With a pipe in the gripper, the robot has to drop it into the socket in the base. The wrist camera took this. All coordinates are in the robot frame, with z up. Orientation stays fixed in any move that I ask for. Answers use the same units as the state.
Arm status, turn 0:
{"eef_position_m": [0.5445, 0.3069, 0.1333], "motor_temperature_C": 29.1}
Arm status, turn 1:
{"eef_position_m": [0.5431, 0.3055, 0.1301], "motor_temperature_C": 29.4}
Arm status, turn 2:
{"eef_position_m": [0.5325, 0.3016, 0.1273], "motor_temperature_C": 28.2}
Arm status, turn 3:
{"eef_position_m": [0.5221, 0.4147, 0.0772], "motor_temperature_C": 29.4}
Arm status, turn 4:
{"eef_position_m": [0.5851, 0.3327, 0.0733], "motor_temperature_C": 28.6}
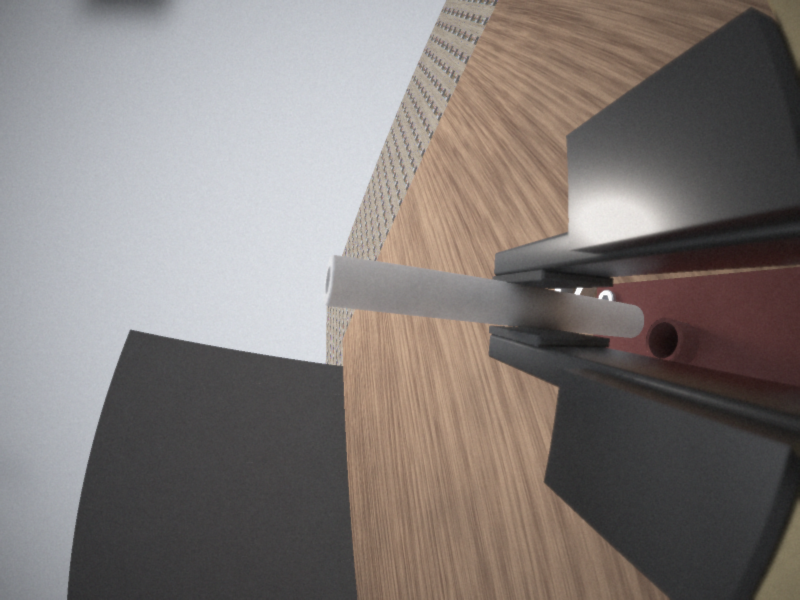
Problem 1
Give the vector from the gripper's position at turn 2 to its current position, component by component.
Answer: [0.0526, 0.0311, -0.0540]

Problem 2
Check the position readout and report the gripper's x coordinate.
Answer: 0.5851 m

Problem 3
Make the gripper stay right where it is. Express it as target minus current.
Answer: [0.0000, 0.0000, 0.0000]
